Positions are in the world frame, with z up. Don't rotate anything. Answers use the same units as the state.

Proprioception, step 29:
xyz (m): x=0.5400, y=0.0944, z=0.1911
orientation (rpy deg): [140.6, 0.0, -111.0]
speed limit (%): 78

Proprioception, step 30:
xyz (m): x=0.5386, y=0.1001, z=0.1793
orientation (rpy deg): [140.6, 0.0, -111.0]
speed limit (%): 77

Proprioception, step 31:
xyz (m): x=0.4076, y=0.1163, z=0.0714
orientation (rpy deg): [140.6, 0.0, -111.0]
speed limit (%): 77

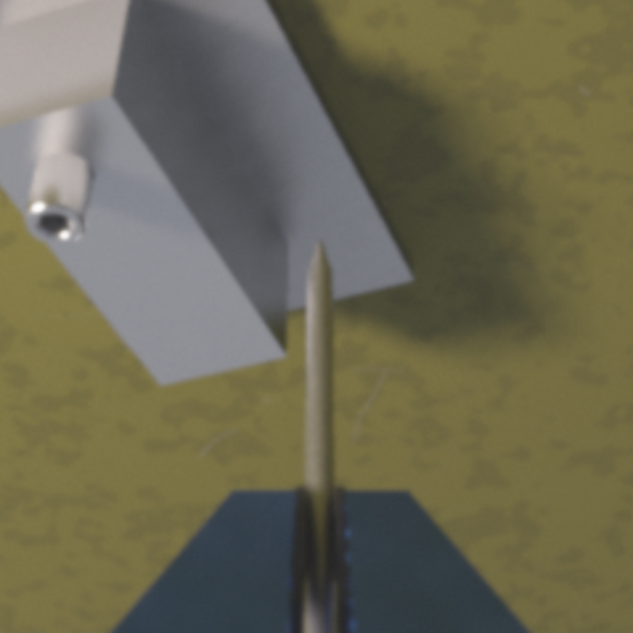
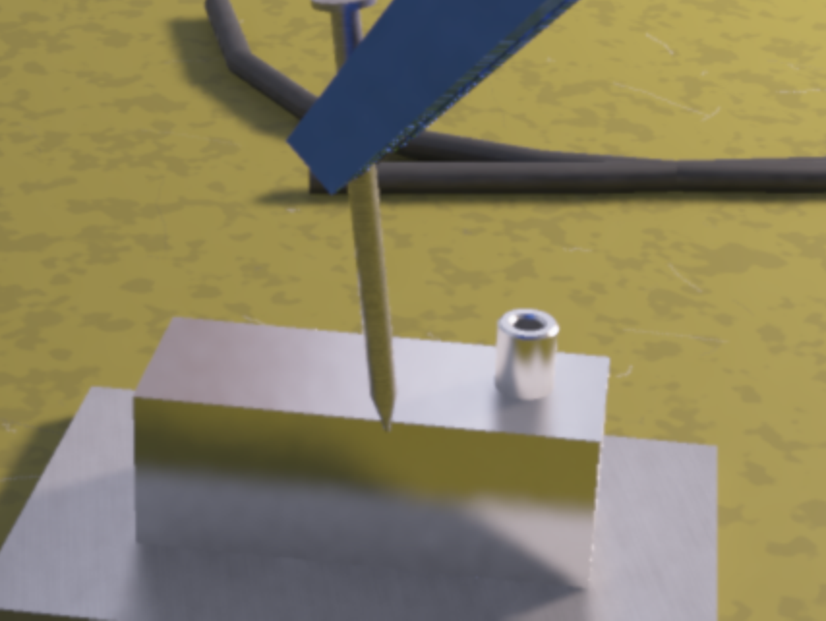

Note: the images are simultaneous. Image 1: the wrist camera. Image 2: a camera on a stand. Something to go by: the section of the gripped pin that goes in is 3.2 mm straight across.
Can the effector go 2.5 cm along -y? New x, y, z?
x=0.4076, y=0.0913, z=0.0714

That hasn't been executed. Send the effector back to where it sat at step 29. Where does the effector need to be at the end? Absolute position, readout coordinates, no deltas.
x=0.5400, y=0.0944, z=0.1911
